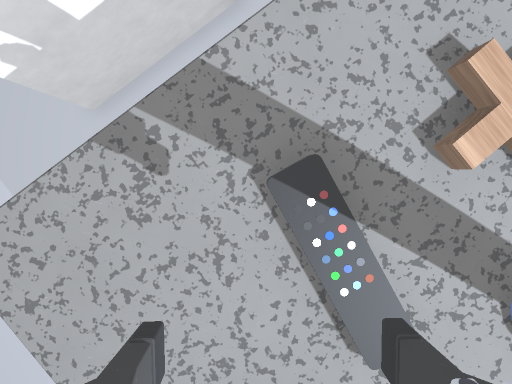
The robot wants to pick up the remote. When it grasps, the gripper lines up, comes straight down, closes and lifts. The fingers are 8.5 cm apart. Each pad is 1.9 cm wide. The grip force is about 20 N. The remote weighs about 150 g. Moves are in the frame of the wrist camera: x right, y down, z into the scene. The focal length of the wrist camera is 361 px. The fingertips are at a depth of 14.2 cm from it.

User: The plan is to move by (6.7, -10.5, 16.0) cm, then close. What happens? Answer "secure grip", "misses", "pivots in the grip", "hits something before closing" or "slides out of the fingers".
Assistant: misses

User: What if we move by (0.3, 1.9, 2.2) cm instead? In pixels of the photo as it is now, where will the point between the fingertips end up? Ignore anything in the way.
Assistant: (277, 367)

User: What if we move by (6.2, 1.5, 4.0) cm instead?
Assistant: (393, 341)
